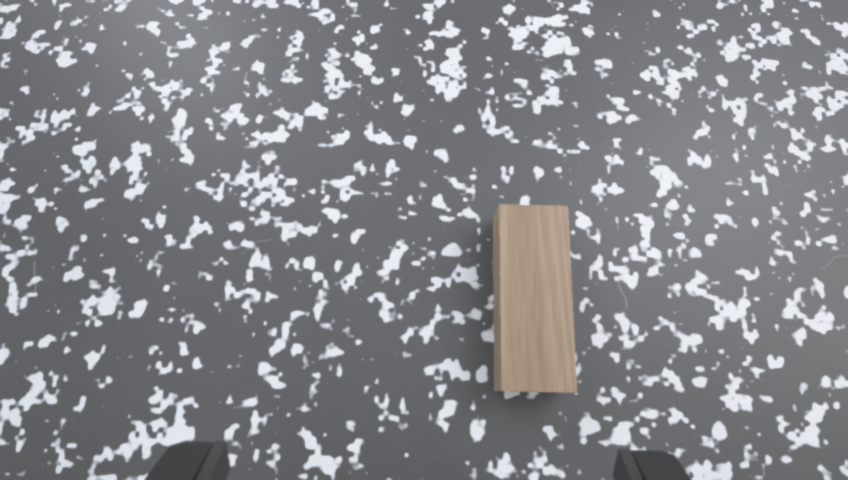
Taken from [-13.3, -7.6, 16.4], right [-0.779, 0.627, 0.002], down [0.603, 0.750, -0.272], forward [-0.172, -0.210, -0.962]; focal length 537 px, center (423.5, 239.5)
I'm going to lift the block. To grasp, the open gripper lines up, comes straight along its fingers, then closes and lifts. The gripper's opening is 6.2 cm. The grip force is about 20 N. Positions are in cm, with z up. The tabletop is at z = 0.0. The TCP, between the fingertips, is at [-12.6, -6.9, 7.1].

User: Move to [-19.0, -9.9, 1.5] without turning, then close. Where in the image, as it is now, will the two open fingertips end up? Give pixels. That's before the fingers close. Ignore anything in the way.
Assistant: [420, 199] and [631, 203]

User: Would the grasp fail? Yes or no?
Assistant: No

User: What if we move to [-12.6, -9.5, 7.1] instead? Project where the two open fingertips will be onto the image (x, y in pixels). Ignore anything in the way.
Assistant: [145, 325] and [506, 332]
